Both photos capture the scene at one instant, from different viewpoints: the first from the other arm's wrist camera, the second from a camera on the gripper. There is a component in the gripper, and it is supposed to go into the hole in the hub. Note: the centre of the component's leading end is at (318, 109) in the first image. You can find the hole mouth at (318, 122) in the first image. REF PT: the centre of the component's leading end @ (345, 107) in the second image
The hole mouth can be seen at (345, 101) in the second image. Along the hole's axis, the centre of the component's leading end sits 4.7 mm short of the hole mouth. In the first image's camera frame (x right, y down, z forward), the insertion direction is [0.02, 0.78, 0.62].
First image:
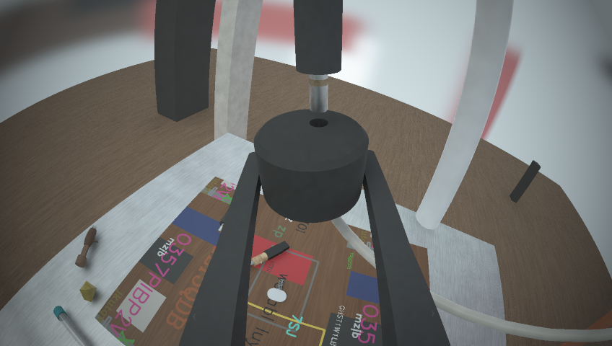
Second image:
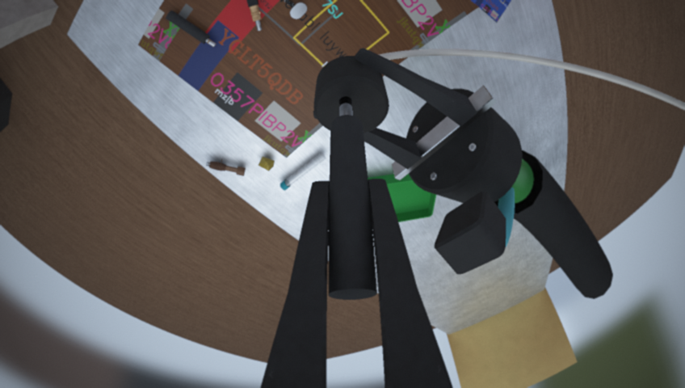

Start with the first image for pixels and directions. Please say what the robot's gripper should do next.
It's lined up and straight, so slide it straight in.
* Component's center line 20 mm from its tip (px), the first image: (318, 47)
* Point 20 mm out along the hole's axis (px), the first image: (318, 62)
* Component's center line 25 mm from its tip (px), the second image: (347, 147)
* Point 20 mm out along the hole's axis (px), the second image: (346, 130)
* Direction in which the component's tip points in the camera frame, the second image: [-0.02, -0.81, 0.59]
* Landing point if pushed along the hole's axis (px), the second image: (345, 101)
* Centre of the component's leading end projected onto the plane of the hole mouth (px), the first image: (318, 122)
